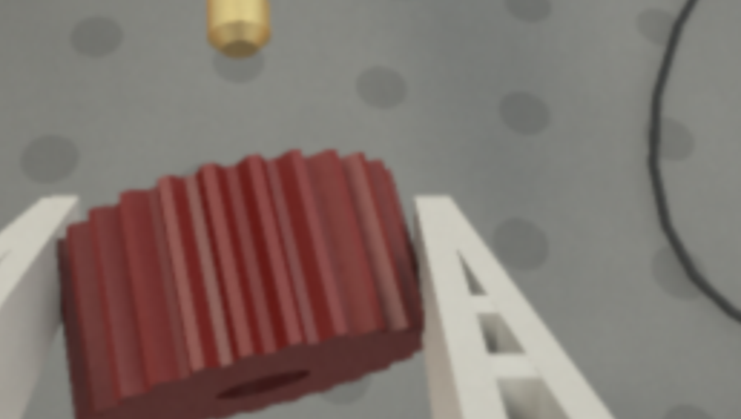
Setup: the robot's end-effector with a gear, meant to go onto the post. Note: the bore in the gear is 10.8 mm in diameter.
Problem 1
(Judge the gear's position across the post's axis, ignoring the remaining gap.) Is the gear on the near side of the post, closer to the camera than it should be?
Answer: No
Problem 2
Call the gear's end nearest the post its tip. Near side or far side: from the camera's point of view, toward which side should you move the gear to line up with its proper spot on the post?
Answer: Near side
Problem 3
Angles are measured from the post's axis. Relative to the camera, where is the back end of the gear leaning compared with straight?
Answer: Away from the camera
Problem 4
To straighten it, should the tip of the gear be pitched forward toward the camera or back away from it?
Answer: The tip should be pitched back away from the camera.
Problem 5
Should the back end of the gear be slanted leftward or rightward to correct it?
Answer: It should be slanted leftward.
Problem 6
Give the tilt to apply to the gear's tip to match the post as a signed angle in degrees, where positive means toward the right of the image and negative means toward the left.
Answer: +9.6°
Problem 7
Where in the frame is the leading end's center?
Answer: [228, 219]
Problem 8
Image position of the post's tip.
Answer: [239, 49]
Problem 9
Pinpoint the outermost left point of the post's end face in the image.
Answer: [221, 50]
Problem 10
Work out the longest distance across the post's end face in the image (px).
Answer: 36
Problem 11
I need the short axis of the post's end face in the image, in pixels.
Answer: 19
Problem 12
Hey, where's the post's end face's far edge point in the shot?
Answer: [240, 58]
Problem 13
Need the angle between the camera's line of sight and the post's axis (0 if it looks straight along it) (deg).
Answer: 59.2
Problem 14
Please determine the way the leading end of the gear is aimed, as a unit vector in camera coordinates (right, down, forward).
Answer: [-0.25, -0.85, 0.46]
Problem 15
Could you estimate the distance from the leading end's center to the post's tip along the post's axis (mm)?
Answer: 21.4
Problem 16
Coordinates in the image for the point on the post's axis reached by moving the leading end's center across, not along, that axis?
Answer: [246, 207]
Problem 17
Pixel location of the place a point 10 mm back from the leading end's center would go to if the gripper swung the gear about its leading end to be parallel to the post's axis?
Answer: [231, 303]
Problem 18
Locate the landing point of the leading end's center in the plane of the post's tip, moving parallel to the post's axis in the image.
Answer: [223, 63]
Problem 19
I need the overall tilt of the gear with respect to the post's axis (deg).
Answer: 10.5
